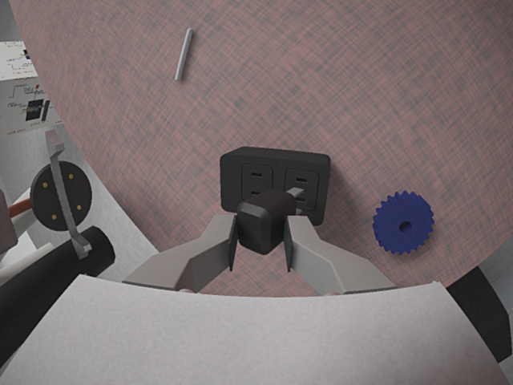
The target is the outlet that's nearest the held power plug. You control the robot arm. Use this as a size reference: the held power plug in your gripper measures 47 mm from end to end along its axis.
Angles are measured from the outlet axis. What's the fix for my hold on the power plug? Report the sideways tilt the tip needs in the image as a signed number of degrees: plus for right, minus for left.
-18°
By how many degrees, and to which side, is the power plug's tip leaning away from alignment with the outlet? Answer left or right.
18 degrees, right
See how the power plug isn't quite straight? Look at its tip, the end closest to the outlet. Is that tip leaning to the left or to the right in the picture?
Right
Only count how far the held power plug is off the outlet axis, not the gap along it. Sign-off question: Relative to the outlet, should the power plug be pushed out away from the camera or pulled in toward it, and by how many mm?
In toward the camera, 3 mm
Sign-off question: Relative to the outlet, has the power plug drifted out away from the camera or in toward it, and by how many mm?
Out away from the camera, 3 mm
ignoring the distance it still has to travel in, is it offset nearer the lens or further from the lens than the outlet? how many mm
further from the lens, 3 mm
